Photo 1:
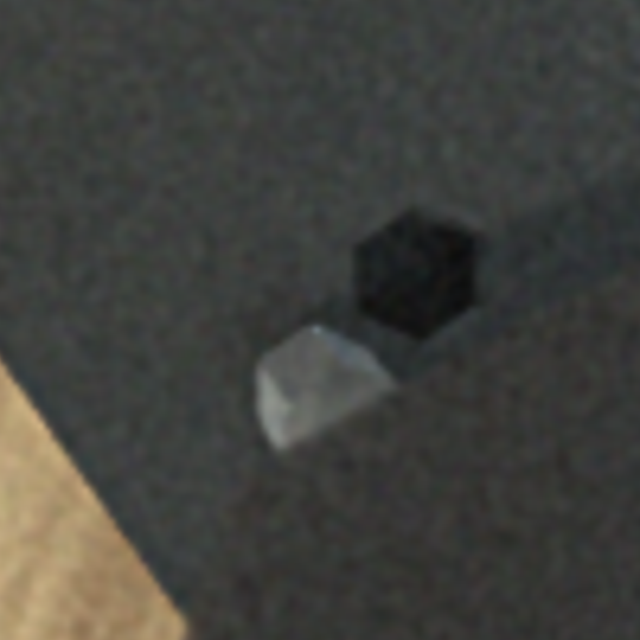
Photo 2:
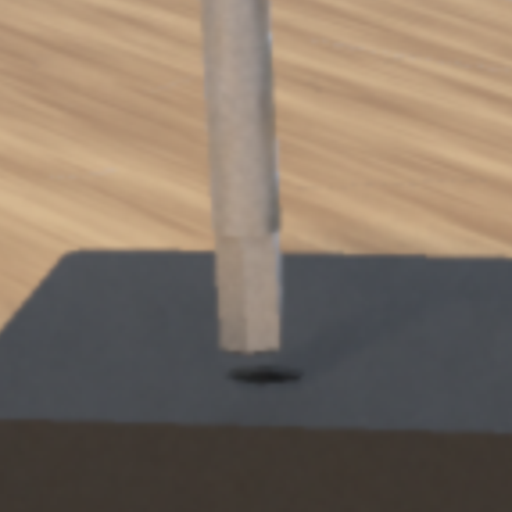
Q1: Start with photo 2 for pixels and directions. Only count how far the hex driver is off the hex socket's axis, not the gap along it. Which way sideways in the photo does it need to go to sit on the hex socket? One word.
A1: right
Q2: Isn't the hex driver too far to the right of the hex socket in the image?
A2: No
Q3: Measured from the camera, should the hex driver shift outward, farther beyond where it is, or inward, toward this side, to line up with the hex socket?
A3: Outward
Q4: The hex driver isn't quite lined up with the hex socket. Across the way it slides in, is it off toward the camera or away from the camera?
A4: toward
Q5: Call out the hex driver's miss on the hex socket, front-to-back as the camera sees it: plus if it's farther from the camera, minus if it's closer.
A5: -6.7 mm
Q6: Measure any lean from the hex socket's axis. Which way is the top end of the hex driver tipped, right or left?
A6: It's tipped left.
